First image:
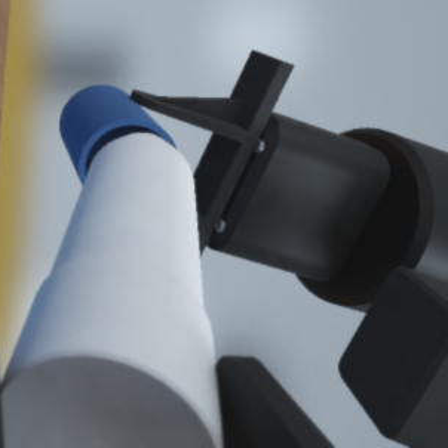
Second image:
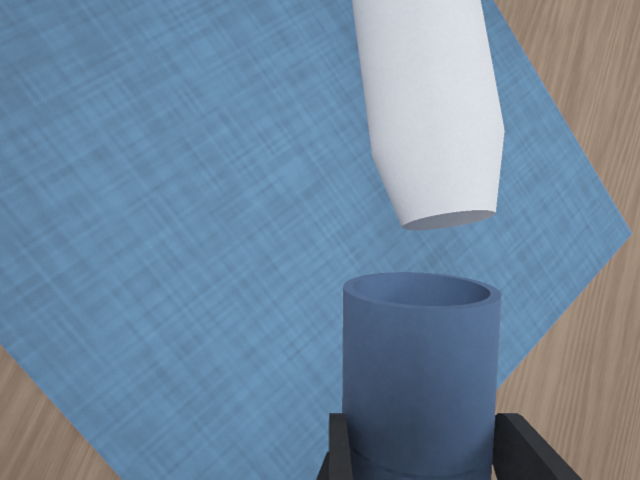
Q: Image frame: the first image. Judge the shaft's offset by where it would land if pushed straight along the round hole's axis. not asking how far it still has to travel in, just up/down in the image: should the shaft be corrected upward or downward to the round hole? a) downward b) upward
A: a
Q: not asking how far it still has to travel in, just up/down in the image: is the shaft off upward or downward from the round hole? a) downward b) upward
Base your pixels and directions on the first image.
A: b
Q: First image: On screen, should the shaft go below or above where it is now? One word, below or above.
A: below
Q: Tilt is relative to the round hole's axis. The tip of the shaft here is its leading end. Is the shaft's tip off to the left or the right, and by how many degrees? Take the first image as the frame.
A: The right, 17°
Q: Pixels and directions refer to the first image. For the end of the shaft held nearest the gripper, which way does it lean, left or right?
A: left
